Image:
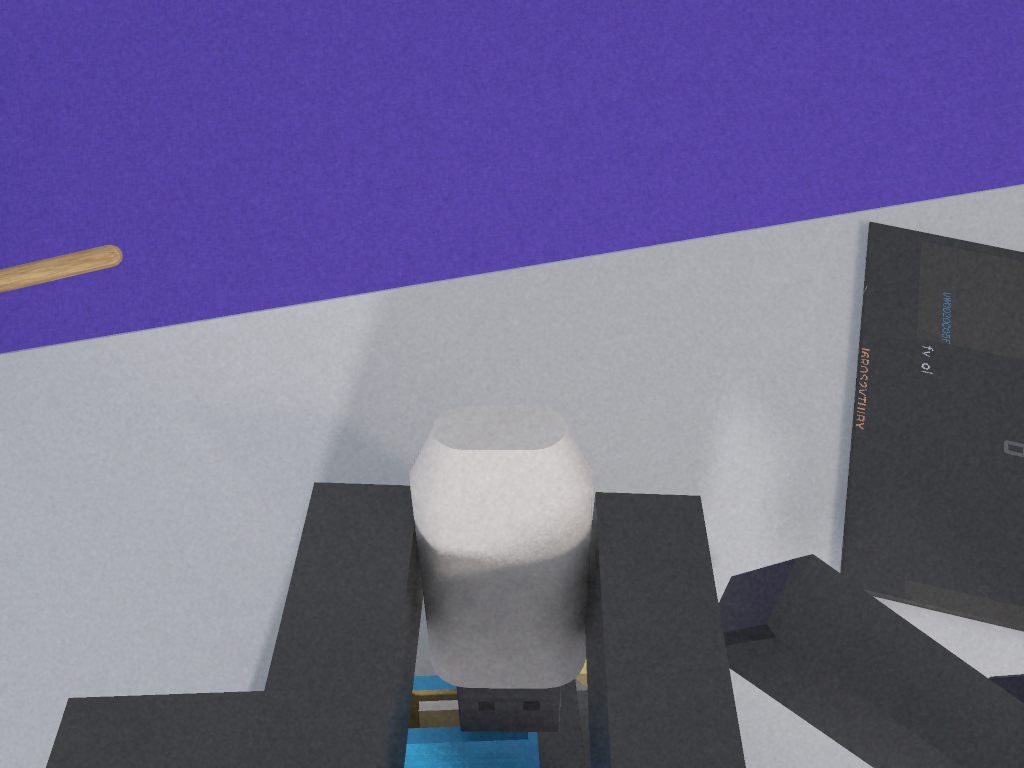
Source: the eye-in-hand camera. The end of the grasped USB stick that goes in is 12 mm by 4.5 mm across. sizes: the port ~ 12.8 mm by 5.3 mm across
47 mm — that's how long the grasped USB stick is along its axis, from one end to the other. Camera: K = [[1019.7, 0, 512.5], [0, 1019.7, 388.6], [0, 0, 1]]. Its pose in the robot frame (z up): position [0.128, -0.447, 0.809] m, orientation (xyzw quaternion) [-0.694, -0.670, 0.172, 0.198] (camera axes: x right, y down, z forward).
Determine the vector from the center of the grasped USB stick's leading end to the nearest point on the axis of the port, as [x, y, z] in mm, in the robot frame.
[-1.6, -6.5, -0.6]
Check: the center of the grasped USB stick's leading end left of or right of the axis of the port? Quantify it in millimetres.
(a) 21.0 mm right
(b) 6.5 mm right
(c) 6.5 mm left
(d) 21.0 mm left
b
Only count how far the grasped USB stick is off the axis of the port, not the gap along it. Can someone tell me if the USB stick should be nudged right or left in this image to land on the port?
It should be nudged left.
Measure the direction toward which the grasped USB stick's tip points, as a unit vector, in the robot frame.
[0.34, 0.03, -0.94]
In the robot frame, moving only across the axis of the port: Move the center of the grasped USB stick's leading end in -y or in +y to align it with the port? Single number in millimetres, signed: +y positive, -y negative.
-6.5
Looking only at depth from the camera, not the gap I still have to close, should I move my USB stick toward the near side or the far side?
Toward the far side.
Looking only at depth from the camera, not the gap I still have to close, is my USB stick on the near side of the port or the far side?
It's on the near side.
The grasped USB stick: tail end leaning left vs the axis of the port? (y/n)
yes
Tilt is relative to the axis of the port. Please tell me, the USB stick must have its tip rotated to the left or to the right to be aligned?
To the left.
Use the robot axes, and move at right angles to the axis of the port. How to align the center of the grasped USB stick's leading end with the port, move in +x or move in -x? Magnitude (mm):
1.6 mm -x
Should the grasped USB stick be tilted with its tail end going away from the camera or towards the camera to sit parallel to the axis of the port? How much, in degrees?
0.1° towards
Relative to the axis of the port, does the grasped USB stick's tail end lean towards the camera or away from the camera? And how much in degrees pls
0.1° away
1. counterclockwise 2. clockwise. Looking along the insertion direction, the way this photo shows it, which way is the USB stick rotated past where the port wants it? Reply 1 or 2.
2
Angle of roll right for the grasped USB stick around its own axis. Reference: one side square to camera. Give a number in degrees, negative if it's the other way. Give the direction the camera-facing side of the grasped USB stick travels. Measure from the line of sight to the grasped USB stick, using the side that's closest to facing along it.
-3.3
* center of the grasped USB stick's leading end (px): (510, 716)
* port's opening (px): (457, 707)
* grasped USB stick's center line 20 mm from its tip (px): (506, 613)
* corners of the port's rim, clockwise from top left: (406, 690), (508, 687), (510, 724), (404, 728)
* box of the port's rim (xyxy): [404, 687, 510, 728]
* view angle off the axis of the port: 33.0°
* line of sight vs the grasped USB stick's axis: 32.5°
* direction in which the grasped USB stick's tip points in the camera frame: [0.02, 0.77, 0.64]
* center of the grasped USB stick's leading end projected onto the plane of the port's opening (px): (510, 717)
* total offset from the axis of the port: 6.7 mm
